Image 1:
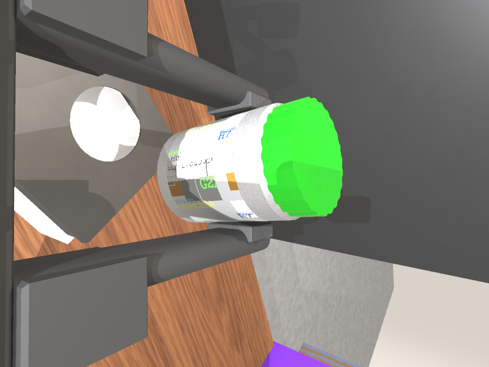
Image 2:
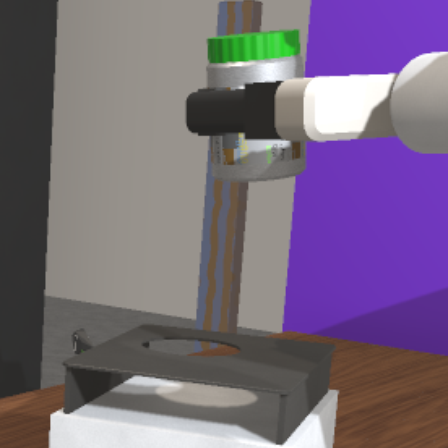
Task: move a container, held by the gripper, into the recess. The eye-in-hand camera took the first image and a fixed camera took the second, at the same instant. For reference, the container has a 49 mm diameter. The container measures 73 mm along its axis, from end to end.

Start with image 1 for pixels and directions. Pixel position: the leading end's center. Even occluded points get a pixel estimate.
(193, 176)

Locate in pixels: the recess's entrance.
(108, 124)

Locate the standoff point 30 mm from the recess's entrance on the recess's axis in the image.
(133, 122)

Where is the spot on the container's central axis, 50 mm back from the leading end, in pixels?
(271, 164)

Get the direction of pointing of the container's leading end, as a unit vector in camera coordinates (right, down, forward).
[-0.78, 0.10, 0.62]

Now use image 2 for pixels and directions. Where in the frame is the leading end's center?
(258, 174)

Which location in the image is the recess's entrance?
(190, 346)

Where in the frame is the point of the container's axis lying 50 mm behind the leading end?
(254, 79)

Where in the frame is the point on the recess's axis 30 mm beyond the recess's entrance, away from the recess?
(194, 291)

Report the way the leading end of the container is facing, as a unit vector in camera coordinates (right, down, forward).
[0.10, 0.96, 0.28]

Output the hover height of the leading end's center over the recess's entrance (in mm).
92.7 mm

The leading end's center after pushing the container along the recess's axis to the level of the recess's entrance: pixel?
(245, 344)

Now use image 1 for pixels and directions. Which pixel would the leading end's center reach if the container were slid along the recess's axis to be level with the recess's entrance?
(102, 169)

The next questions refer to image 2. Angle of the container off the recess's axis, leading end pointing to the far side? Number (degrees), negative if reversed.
6.2

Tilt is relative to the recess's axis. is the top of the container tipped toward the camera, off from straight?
yes

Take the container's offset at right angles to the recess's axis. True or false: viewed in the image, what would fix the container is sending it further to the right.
False

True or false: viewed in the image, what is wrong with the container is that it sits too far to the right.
True

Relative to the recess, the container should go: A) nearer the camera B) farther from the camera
A

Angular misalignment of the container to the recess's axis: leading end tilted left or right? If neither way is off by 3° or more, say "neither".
Right

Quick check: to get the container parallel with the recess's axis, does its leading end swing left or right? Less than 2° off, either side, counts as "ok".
Left
